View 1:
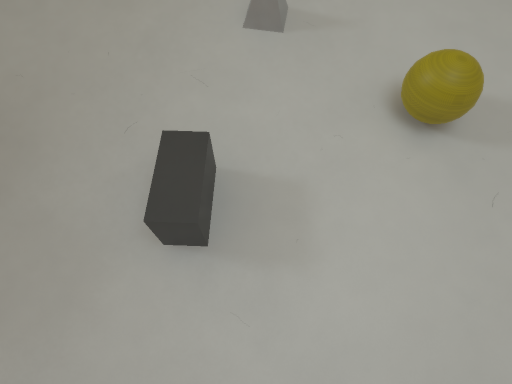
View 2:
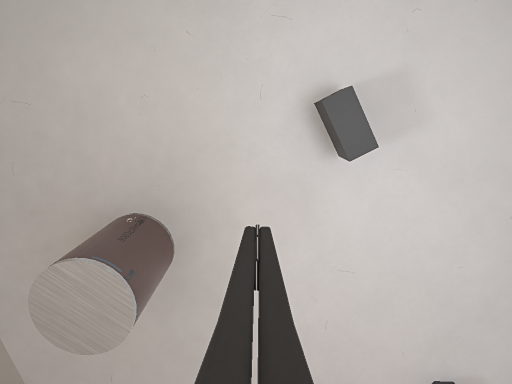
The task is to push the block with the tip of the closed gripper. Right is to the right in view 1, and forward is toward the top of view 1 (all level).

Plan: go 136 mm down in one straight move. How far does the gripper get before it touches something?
All the way
